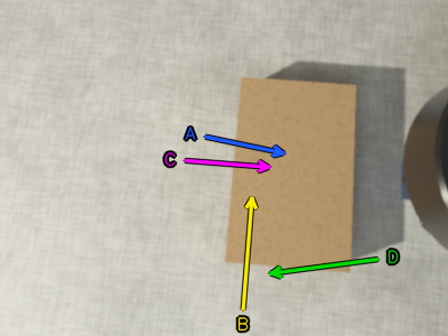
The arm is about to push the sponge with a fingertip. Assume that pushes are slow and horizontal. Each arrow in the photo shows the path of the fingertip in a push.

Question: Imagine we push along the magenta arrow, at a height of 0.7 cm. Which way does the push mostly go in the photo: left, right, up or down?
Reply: right

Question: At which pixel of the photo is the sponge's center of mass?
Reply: (291, 171)

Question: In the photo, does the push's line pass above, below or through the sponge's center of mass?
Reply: Through it

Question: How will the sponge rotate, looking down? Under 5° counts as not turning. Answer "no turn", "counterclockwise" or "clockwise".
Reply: no turn
